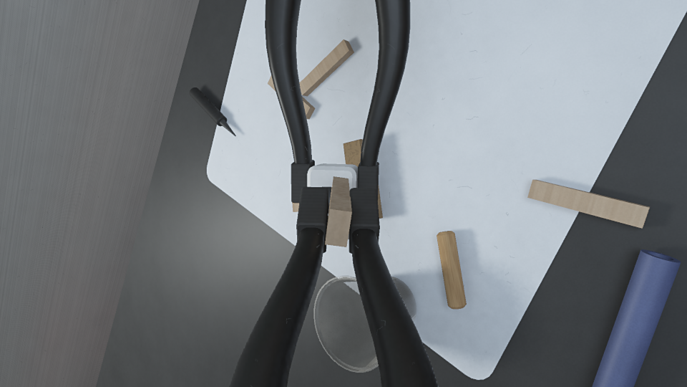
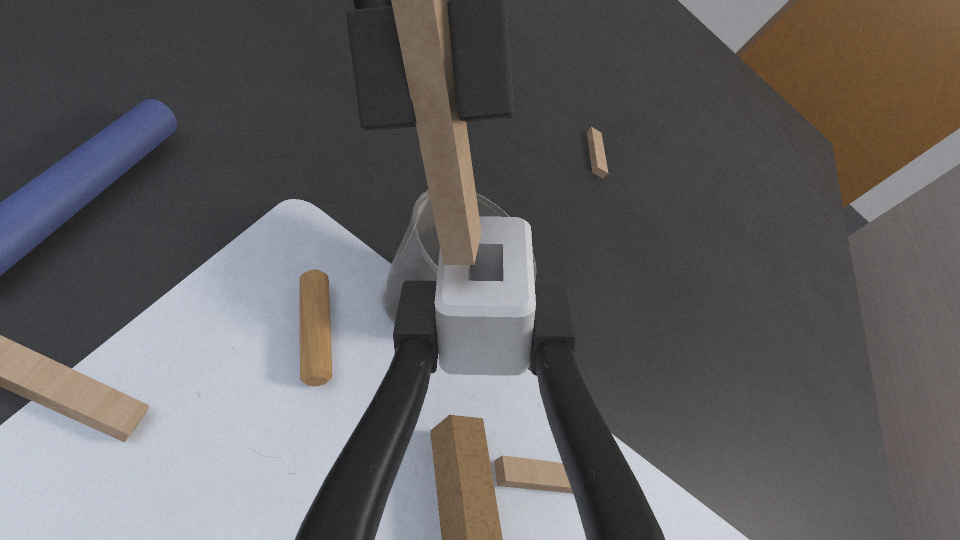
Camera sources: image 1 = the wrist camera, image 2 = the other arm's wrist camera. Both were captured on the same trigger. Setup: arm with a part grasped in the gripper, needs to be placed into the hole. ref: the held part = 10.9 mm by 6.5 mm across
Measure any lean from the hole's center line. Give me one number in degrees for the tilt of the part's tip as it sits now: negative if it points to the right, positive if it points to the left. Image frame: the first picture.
+7°
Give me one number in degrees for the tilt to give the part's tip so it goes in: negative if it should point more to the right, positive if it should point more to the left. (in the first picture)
-7°
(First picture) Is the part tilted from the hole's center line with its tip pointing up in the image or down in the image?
Up
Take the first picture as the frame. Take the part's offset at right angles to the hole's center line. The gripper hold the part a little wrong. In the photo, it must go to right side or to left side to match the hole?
Left side
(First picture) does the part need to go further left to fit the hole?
yes
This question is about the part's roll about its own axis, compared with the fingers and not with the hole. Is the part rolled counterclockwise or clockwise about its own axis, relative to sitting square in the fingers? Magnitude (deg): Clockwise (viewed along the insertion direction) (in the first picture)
Clockwise, 7°
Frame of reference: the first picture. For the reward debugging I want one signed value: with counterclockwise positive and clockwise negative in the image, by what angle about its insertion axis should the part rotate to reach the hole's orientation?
7°
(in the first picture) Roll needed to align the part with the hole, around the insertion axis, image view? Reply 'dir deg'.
ccw 7
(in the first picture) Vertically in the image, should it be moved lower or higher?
Lower
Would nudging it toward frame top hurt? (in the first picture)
Yes
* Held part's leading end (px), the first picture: [339, 189]
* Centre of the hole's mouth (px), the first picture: [330, 200]
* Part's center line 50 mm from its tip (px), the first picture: [338, 221]
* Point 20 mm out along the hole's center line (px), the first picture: [323, 207]
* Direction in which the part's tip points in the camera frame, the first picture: [-0.01, -0.21, 0.98]
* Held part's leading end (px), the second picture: [463, 248]
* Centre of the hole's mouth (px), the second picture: [486, 261]
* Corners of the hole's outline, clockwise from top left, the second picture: [469, 243], [502, 244], [503, 281], [468, 280]
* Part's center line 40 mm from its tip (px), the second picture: [432, 63]
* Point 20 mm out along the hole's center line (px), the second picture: [487, 192]
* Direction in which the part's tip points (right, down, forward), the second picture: [0.11, 0.76, 0.64]
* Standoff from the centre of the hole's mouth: 10 mm
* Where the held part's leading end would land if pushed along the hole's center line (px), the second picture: [463, 280]
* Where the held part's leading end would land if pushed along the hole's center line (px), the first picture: [341, 187]
